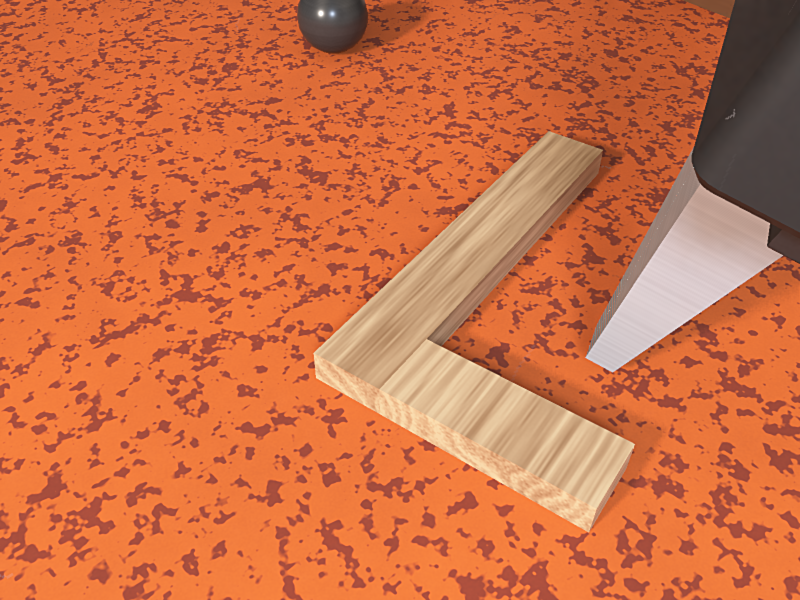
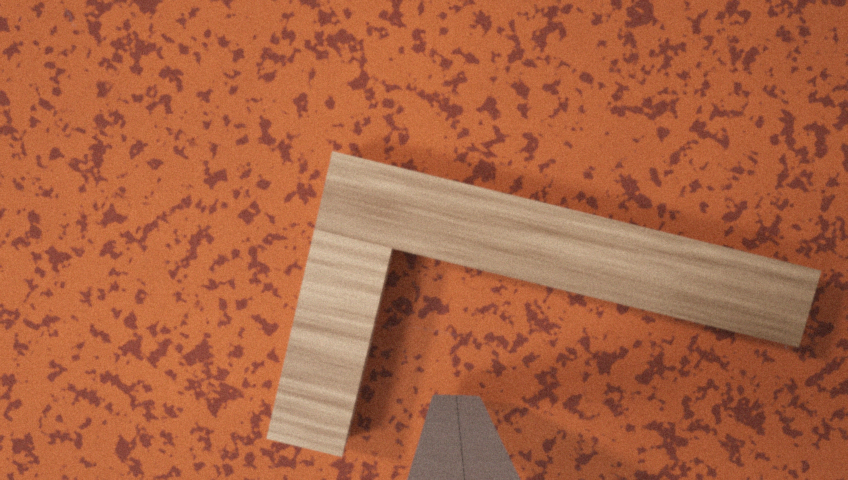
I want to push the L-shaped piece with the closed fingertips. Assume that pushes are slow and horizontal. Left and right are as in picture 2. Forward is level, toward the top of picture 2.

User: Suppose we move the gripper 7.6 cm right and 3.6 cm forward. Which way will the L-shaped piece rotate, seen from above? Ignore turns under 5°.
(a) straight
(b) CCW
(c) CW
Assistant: b

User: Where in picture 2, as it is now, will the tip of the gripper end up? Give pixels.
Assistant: (705, 289)

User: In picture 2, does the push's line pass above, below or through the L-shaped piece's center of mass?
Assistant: Below it
